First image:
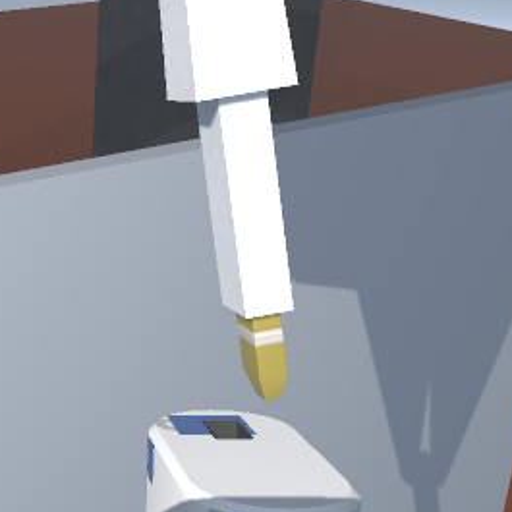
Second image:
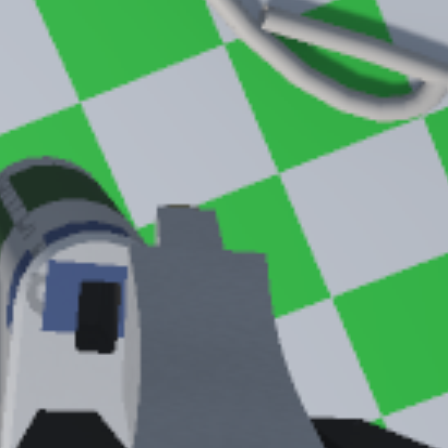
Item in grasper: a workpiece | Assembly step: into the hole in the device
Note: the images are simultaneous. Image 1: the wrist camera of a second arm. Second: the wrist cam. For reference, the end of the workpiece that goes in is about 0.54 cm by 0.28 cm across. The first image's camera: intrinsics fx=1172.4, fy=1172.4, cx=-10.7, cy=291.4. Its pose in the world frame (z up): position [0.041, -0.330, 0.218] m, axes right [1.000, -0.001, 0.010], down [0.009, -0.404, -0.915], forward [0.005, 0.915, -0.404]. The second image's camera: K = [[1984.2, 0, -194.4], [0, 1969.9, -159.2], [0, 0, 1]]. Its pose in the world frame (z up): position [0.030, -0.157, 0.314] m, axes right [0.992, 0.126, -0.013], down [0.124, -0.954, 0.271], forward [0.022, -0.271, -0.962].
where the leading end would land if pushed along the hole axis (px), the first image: (267, 405)
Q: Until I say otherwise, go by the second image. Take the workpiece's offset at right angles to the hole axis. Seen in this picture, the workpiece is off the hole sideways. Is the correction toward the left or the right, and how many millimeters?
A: Toward the left, 7 mm
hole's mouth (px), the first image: (226, 429)
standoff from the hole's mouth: 1 mm
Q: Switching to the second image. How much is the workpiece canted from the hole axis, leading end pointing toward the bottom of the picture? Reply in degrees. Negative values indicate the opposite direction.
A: 1
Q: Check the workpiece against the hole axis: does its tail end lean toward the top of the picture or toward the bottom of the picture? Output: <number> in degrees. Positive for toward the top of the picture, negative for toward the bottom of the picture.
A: 1
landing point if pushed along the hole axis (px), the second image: (178, 227)
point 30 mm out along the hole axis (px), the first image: (242, 95)
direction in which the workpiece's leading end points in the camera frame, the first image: [0.16, 0.97, 0.18]
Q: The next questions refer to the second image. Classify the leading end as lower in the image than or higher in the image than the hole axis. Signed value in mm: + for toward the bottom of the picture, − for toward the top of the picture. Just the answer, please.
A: -8
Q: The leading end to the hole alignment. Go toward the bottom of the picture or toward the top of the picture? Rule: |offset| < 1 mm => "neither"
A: down
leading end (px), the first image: (268, 395)
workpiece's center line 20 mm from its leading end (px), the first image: (242, 194)
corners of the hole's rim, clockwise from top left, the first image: (200, 420), (237, 419), (254, 439), (215, 439)
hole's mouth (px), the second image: (98, 317)
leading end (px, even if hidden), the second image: (180, 230)
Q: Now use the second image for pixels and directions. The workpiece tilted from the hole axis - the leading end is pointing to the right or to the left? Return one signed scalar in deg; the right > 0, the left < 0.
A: 10
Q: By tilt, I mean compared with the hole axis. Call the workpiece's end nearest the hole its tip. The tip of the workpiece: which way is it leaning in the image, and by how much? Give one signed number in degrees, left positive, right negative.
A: -10°
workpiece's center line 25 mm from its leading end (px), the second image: (191, 307)
